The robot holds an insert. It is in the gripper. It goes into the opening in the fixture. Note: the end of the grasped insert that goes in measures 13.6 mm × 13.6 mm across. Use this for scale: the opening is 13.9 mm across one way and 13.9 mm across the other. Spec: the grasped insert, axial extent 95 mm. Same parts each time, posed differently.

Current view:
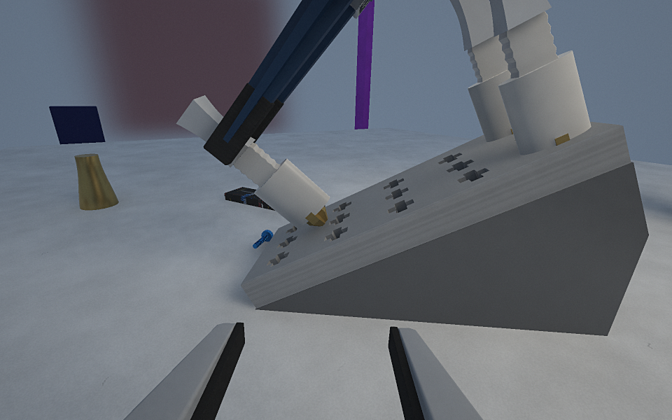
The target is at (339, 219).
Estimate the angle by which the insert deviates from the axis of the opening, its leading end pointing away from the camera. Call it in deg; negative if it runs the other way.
4

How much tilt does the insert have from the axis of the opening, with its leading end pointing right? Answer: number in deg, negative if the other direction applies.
19
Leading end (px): (324, 222)

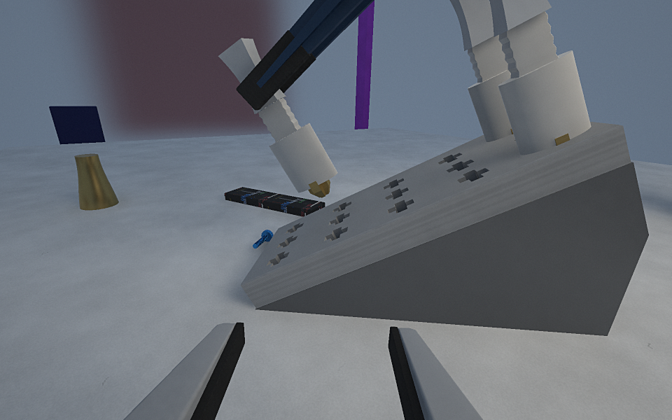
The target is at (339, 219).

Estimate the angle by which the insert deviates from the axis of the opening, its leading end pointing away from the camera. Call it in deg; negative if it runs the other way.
3

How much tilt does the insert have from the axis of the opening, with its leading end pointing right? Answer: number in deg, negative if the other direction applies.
3
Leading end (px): (324, 194)
